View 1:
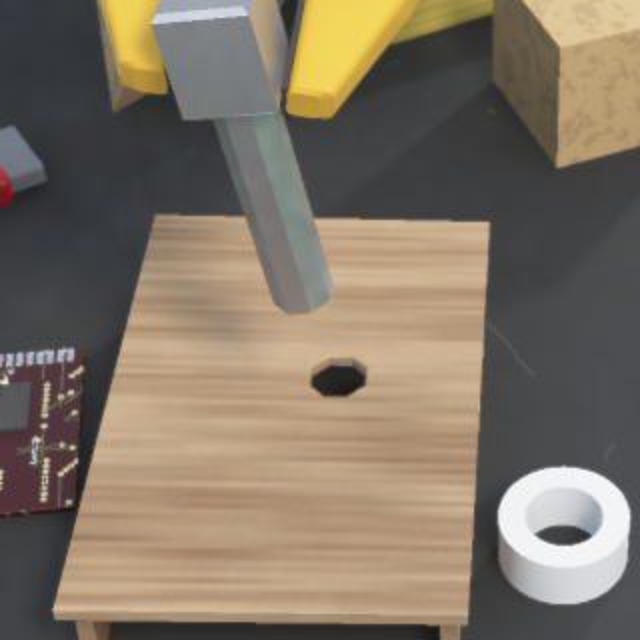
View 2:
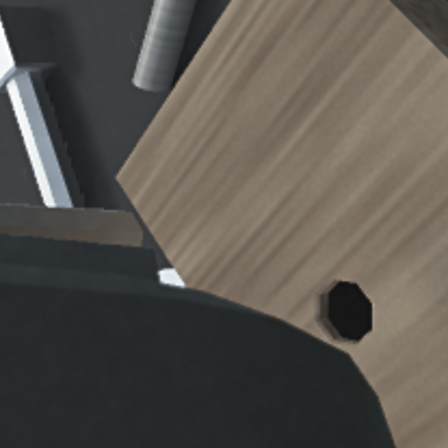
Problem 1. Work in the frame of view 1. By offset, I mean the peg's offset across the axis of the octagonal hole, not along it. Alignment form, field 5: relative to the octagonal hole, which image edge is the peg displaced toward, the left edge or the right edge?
Left edge
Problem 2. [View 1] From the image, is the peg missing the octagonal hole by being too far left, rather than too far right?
Yes
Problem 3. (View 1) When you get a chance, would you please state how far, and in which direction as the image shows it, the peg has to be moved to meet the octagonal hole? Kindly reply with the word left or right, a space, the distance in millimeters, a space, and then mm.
right 4.8 mm
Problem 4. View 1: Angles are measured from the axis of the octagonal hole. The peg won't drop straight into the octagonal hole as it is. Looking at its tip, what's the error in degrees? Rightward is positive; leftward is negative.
+9°
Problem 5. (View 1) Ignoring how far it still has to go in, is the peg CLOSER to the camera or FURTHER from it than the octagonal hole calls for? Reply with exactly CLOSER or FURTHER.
CLOSER
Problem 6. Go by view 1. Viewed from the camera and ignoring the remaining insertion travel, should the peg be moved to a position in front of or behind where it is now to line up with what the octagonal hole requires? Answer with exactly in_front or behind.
behind
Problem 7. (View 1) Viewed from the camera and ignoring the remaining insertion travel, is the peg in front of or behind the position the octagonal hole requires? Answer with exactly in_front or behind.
in_front
